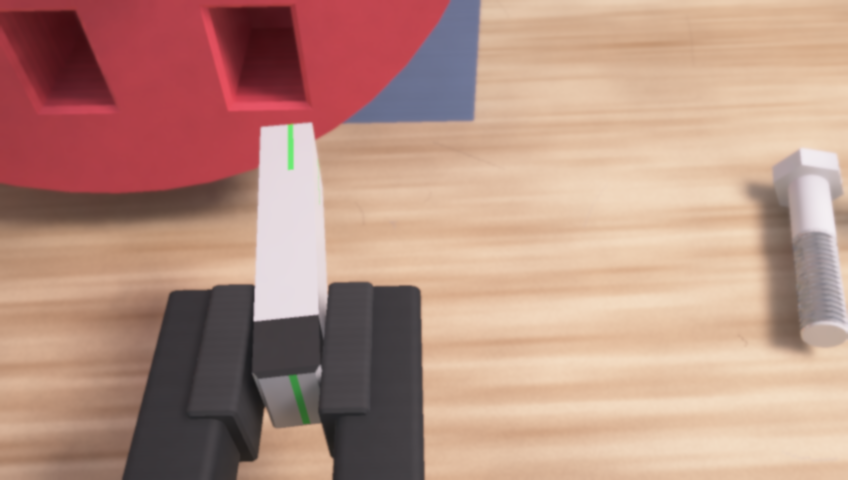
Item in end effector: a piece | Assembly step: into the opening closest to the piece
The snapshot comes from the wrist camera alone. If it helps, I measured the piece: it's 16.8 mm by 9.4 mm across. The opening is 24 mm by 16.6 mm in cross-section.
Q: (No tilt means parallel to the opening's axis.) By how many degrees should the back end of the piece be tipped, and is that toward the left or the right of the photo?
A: 6°, toward the left.
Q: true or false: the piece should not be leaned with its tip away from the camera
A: true
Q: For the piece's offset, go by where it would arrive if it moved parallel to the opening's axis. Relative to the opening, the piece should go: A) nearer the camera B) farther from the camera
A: A
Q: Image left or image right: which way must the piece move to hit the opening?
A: Image left
